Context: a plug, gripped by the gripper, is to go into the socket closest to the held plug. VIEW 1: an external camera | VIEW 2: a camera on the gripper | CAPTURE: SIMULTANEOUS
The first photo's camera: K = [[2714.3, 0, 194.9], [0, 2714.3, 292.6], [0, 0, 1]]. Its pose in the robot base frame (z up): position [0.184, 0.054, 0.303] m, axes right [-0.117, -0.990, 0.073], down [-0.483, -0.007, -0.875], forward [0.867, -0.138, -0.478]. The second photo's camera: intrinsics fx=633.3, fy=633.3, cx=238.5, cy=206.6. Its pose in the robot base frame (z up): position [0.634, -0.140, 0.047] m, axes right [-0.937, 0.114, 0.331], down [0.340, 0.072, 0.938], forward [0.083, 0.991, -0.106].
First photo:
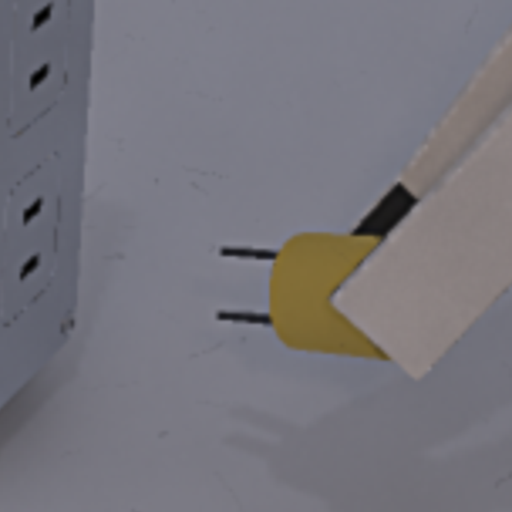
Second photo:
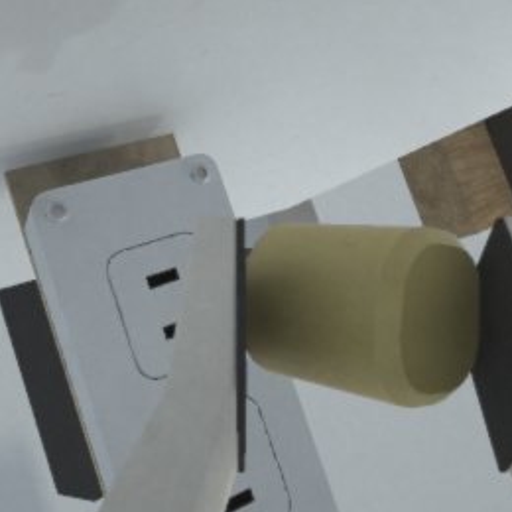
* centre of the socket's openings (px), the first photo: (31, 238)
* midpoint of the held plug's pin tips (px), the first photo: (228, 283)
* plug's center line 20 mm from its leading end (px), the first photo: (305, 290)
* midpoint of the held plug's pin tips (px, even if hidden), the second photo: (209, 285)
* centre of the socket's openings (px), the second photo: (171, 303)
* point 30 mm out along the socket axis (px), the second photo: (212, 288)
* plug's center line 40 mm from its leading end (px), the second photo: (402, 312)
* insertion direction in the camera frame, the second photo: [-0.37, 0.23, 0.90]
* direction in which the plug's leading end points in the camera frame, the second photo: [-0.68, 0.00, 0.74]
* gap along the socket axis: 41 mm
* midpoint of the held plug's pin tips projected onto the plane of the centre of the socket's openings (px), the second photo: (152, 306)
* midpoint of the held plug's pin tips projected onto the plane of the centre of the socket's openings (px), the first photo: (41, 233)

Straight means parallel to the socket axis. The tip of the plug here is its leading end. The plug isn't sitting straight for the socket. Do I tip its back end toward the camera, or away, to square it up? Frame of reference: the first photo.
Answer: Away

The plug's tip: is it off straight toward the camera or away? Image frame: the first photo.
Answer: Away, by 23°.

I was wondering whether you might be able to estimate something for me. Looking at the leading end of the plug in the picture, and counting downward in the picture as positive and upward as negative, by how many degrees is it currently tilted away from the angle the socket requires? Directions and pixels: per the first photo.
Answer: +7°

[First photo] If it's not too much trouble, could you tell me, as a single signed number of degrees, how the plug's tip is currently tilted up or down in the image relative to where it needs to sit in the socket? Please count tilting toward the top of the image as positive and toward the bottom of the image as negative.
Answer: -7°

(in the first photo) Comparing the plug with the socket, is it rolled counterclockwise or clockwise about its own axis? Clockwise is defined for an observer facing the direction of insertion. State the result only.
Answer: clockwise

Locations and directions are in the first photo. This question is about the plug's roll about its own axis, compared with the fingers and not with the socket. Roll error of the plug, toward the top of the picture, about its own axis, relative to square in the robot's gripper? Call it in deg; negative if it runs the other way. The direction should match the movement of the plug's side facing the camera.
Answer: +7

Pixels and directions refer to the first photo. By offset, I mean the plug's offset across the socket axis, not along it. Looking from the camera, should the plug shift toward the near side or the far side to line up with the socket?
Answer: Near side

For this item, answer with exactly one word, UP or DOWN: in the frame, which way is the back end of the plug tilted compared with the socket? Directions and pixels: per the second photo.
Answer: DOWN
